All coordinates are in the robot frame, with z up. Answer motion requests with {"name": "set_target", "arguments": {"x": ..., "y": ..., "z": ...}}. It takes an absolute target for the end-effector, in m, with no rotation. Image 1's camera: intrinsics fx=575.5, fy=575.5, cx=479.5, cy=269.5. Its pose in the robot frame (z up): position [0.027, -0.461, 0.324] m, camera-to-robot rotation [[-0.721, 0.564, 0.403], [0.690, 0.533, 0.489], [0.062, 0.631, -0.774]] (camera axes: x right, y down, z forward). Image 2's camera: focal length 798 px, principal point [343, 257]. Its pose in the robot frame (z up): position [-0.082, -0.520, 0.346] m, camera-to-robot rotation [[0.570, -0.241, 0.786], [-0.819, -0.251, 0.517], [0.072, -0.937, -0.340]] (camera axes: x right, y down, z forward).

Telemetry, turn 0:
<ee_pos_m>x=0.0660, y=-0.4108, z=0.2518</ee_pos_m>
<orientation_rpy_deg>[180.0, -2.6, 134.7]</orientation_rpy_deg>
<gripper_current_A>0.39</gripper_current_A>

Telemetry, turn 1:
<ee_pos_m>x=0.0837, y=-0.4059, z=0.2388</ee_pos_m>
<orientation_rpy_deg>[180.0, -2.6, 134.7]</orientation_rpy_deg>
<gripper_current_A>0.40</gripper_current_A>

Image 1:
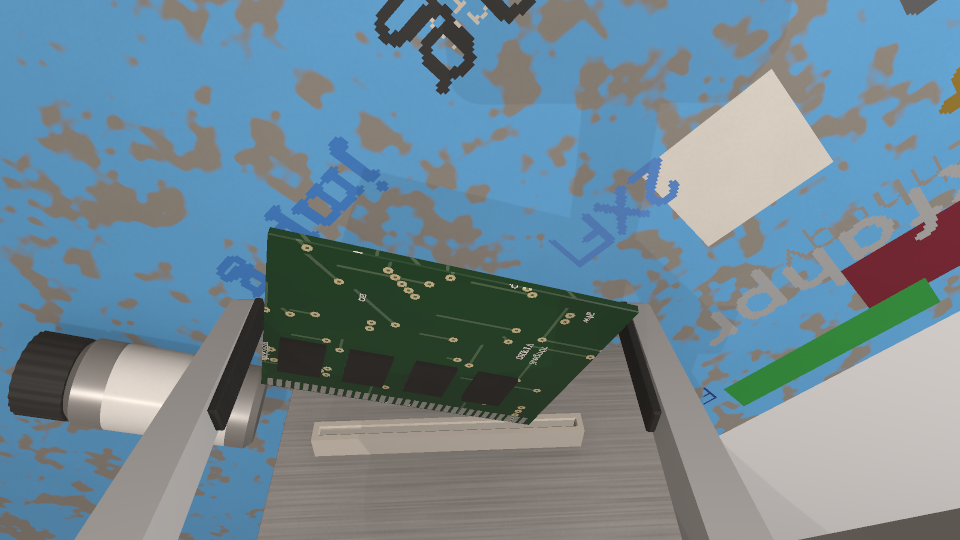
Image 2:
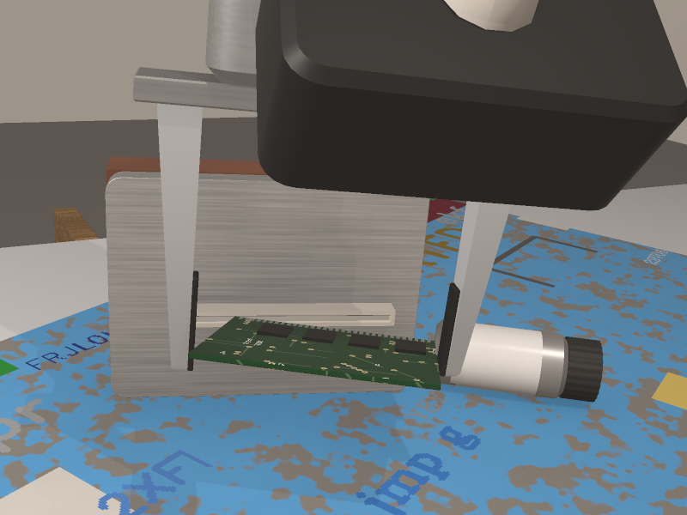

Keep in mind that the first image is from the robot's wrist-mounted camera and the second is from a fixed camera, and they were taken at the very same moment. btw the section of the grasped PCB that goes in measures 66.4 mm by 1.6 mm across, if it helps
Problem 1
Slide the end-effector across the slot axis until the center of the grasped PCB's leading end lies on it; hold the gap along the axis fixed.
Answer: {"name": "set_target", "arguments": {"x": 0.0756, "y": -0.3977, "z": 0.2376}}

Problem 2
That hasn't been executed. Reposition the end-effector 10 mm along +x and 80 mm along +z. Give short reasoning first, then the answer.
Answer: Now at x=0.0837, y=-0.4059, z=0.2388
Move by x=0.0100, y=0.0000, z=0.0800
x: 0.0837 + 0.0100 = 0.0937
y: -0.4059 + 0.0000 = -0.4059
z: 0.2388 + 0.0800 = 0.3188
So: {"name": "set_target", "arguments": {"x": 0.0937, "y": -0.4059, "z": 0.3188}}

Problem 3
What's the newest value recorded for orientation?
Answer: [180.0, -2.6, 134.7]
